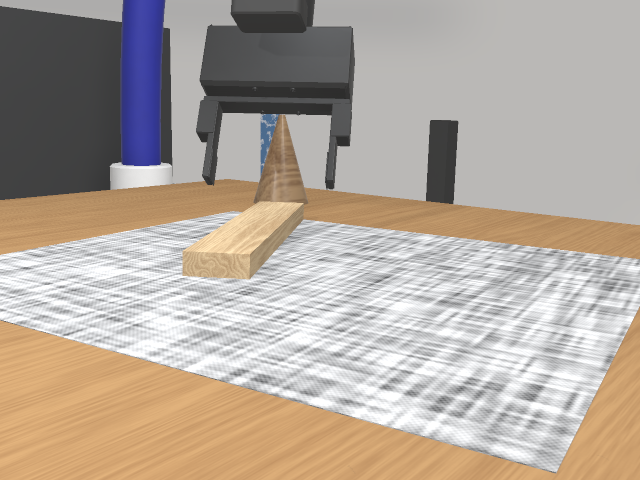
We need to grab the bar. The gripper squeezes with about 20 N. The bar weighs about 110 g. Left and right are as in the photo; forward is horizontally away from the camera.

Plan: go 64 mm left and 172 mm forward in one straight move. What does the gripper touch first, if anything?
The wooden cone
